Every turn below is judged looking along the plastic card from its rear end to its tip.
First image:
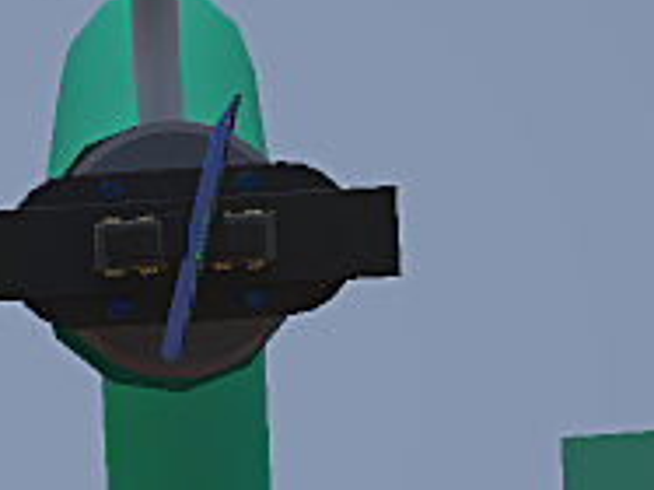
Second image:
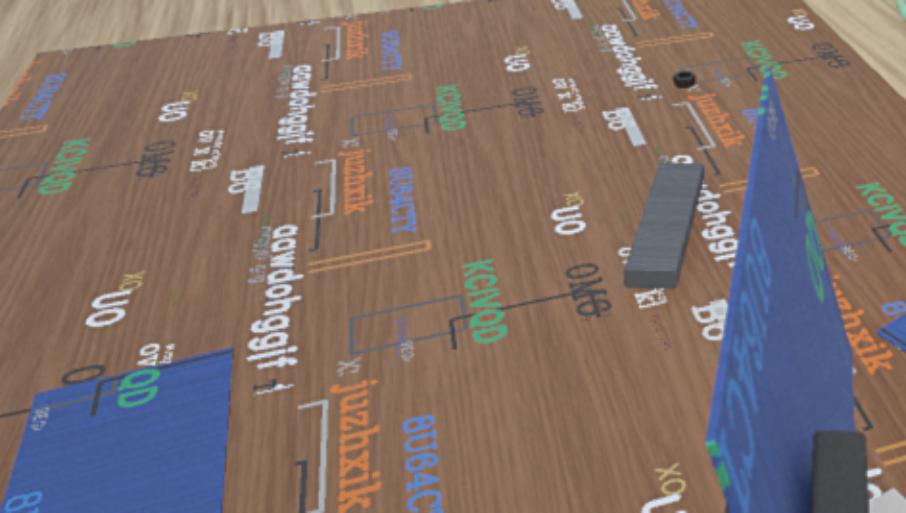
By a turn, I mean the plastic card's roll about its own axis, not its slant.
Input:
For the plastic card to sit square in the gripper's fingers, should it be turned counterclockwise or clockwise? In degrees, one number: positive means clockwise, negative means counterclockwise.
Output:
16.5
